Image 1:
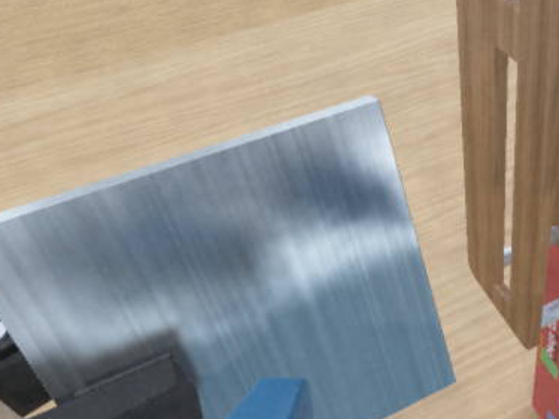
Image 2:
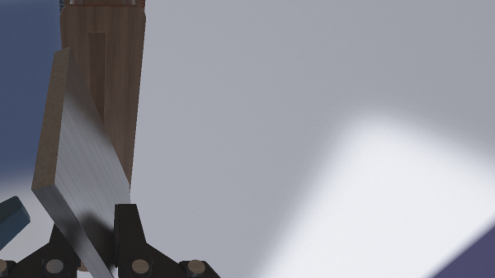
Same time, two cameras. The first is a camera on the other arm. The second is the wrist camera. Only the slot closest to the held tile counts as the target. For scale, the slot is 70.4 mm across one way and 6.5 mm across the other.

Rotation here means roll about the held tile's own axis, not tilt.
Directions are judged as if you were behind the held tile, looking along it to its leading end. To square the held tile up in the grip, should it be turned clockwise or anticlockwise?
Clockwise

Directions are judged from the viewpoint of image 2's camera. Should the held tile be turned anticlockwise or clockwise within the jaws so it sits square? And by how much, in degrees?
Clockwise, 21°
